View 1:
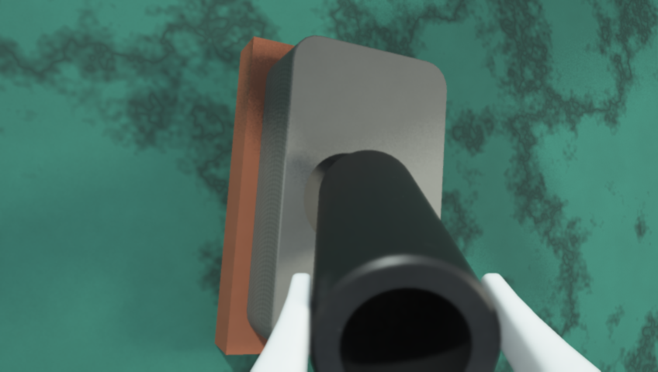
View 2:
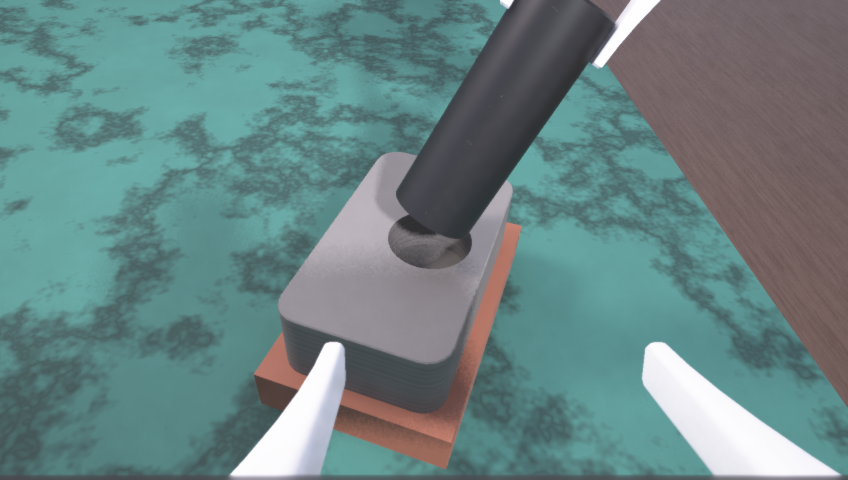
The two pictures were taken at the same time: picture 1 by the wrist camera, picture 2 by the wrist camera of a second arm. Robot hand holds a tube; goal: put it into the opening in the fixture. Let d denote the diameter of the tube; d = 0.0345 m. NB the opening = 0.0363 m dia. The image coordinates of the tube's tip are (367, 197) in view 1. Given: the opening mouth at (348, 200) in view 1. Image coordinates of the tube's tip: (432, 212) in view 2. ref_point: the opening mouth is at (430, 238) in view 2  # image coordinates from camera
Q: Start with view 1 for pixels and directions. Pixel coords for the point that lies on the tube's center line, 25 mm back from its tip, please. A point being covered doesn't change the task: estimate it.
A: (373, 220)

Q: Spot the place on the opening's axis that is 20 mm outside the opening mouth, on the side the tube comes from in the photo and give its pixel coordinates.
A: (373, 198)

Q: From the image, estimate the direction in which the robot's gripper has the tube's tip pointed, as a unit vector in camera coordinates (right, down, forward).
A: [0.00, -0.26, 0.97]

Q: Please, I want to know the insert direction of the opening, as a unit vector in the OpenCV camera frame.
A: [-0.41, 0.06, 0.91]

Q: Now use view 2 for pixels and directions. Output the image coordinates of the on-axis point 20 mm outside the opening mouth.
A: (433, 202)

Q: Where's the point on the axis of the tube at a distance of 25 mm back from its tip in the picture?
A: (465, 162)

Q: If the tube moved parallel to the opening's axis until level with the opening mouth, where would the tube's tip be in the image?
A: (429, 239)

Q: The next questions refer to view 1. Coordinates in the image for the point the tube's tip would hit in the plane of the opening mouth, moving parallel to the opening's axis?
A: (348, 199)

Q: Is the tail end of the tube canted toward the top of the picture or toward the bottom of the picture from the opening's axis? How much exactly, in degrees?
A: 17° down

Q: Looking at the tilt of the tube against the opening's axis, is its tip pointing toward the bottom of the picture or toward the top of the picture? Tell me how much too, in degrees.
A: 17° up

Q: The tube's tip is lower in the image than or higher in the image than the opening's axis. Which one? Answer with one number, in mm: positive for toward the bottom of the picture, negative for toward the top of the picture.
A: 0

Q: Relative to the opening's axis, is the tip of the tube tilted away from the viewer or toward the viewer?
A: Away

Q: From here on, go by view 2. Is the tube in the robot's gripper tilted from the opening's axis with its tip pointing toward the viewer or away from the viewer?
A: Toward

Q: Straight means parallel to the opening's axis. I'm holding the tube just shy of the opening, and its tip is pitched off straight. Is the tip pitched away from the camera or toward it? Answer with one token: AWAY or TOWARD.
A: TOWARD
